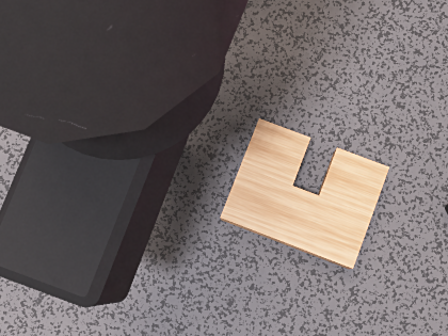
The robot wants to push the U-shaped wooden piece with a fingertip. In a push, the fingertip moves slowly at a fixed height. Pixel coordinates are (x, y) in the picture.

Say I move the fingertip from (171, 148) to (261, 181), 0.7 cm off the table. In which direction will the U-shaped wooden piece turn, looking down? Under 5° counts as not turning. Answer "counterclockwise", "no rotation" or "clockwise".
no rotation
